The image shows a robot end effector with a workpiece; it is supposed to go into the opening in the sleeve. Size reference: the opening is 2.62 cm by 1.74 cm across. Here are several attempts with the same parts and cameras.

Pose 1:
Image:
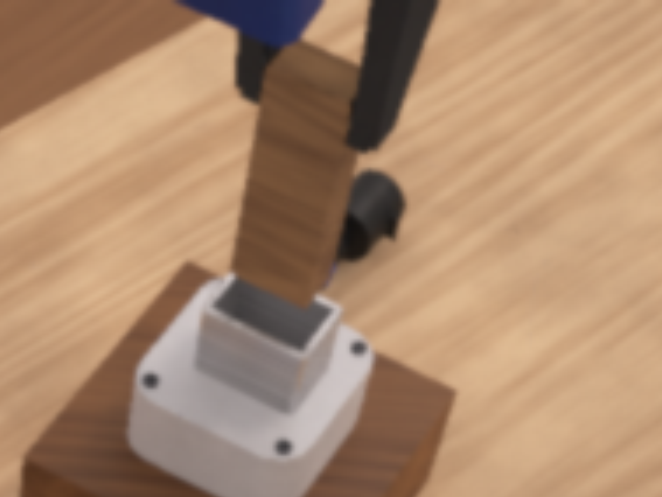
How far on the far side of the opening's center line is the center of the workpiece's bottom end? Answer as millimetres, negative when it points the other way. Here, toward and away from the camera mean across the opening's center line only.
0.0
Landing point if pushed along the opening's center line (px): (272, 308)
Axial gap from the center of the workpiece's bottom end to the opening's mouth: 10.6 mm

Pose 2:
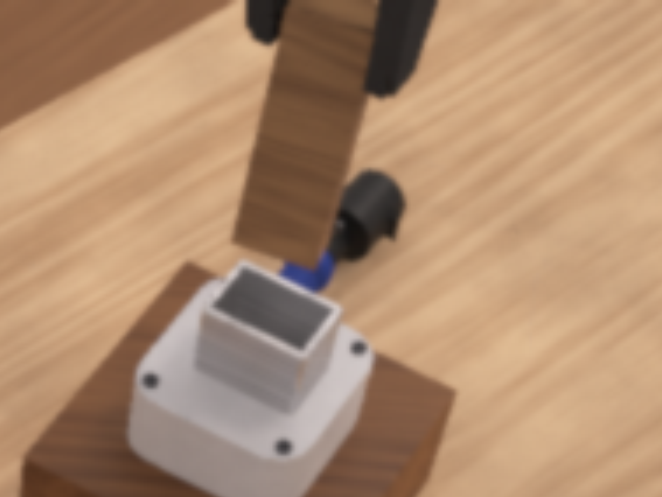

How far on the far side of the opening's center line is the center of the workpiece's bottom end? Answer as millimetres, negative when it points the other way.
-1.0
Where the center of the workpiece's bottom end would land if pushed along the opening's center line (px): (265, 309)
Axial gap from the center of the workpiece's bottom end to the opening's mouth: 22.3 mm

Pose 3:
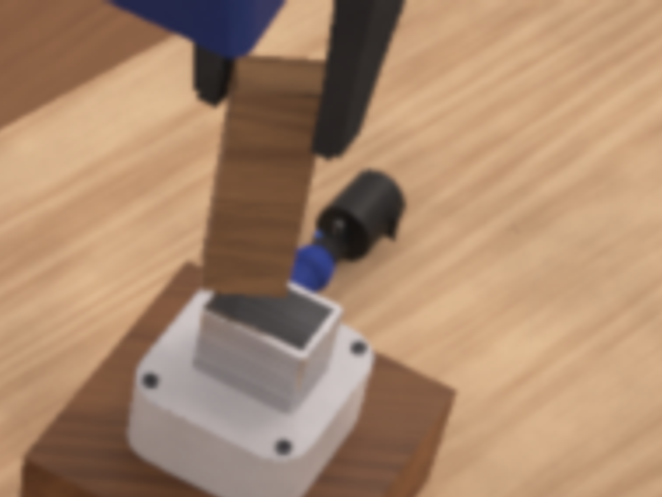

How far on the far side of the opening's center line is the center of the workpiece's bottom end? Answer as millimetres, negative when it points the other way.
+5.5
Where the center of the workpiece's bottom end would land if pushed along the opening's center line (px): (241, 286)
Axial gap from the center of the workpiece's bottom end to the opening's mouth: 2.9 mm

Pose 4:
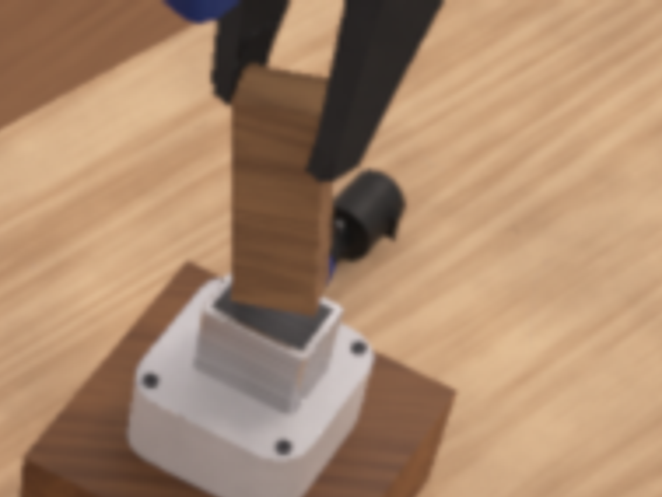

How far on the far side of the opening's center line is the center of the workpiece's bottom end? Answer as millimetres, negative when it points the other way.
+1.9
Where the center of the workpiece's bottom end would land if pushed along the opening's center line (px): (277, 303)
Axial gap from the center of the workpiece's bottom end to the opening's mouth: 3.9 mm

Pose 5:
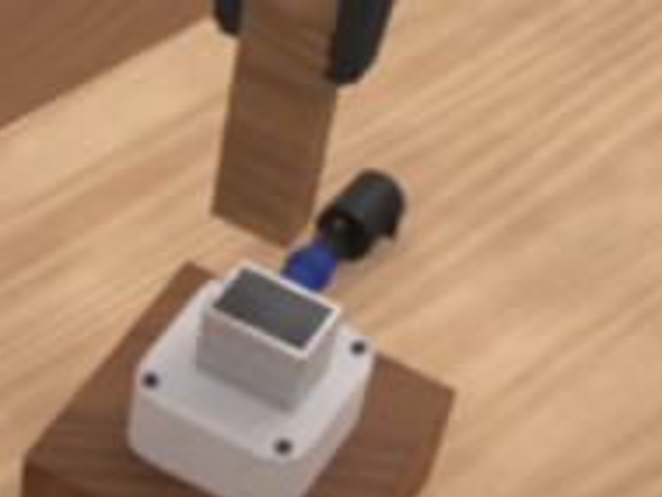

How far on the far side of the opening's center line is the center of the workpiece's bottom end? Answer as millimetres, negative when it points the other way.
+6.0
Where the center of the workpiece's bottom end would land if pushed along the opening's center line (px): (247, 285)
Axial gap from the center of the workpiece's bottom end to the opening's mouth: 22.5 mm

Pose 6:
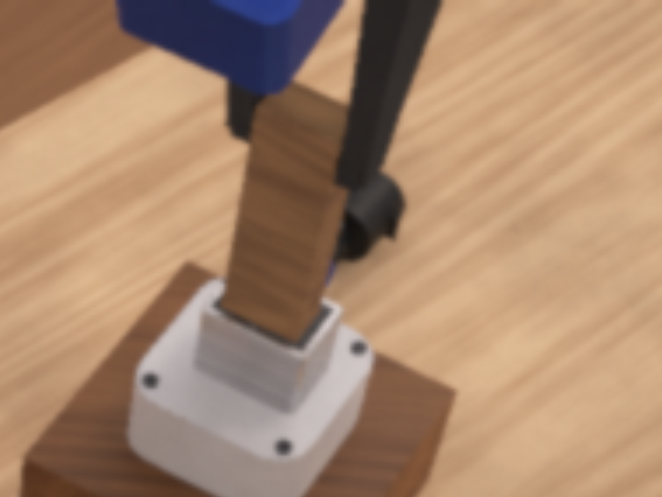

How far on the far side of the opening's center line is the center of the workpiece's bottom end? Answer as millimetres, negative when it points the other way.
-1.9
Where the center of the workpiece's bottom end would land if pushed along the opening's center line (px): (269, 313)
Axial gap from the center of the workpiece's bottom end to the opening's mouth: 0.8 mm

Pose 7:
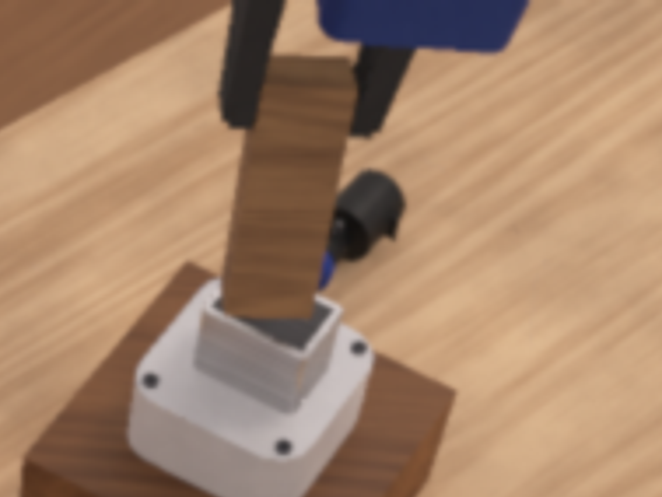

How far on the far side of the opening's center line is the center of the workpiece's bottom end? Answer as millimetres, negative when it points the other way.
-6.7
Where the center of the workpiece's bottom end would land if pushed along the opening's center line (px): (260, 326)
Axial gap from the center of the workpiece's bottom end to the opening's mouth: 7.8 mm

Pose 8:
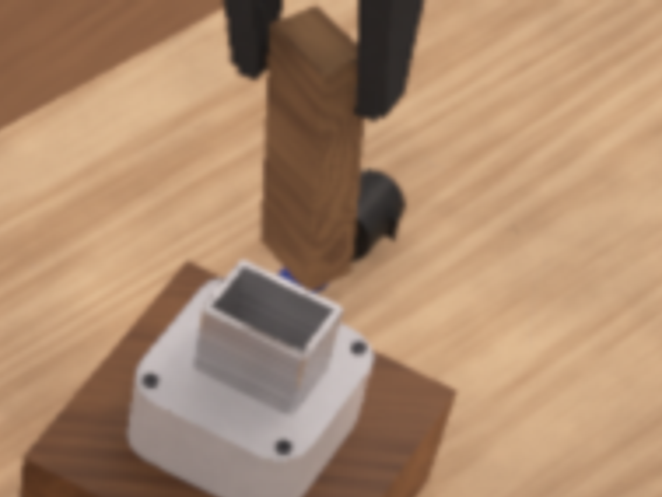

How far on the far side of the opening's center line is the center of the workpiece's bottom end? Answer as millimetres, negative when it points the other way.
+2.6
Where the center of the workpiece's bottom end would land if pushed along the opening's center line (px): (295, 304)
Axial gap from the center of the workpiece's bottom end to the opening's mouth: 15.7 mm
